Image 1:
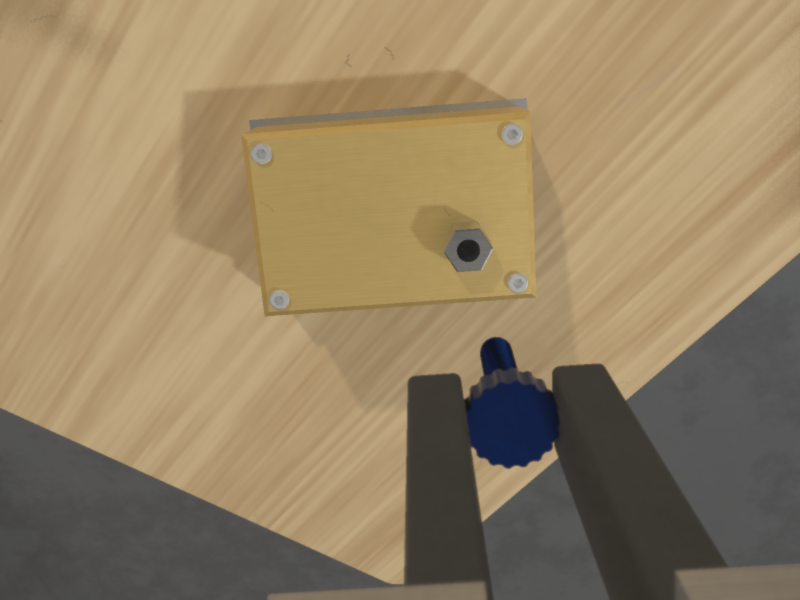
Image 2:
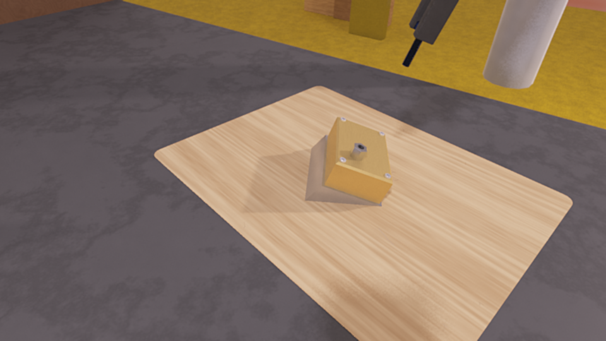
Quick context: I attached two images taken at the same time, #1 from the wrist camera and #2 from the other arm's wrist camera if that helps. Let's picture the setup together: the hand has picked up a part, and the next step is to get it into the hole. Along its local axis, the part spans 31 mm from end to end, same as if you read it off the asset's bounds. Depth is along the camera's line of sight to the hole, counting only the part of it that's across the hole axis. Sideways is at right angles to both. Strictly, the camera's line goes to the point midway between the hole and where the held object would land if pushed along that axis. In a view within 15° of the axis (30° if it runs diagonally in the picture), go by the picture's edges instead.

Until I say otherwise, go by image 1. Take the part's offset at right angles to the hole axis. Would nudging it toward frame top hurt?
No
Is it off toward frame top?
No
